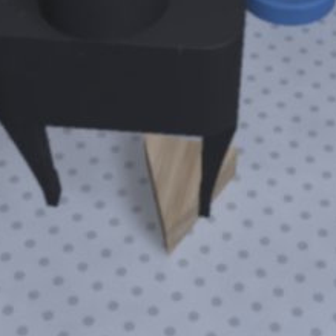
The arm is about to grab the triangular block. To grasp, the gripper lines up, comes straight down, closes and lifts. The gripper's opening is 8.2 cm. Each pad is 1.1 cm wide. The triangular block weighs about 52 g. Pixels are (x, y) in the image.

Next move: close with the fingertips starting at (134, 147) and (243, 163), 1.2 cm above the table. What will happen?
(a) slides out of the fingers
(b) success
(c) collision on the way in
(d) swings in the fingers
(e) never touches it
b
